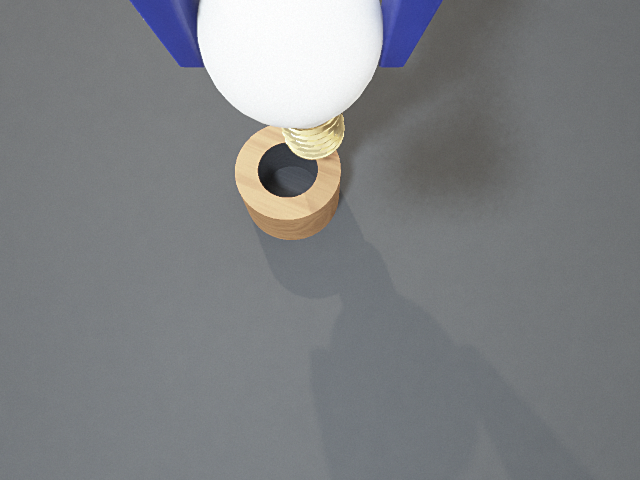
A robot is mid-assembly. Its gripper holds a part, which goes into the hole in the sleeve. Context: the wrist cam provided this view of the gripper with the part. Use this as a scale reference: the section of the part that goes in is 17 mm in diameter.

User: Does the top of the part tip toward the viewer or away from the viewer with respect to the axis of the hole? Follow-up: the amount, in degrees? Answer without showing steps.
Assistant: 3 degrees away
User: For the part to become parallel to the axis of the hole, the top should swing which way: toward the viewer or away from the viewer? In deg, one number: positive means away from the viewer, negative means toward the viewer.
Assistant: -3
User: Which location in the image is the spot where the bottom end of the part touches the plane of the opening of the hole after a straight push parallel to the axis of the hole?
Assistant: (315, 152)
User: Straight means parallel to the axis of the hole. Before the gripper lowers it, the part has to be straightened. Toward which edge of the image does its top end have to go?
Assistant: Right
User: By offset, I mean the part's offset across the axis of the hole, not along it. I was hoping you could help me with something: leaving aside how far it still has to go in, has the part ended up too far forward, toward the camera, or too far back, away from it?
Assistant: back
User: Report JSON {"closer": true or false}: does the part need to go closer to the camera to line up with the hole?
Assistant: {"closer": true}
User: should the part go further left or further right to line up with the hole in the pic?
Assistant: further left
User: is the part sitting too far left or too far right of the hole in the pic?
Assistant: too far right
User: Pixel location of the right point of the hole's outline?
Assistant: (317, 166)
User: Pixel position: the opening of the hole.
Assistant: (287, 169)
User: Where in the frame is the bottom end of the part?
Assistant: (315, 134)
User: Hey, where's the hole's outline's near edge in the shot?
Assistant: (290, 197)
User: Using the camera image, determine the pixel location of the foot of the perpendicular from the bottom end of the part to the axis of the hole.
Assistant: (284, 152)
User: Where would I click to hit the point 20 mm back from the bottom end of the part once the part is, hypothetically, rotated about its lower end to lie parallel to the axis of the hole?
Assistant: (313, 92)
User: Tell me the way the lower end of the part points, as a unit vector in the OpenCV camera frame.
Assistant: [0.12, 0.32, 0.94]
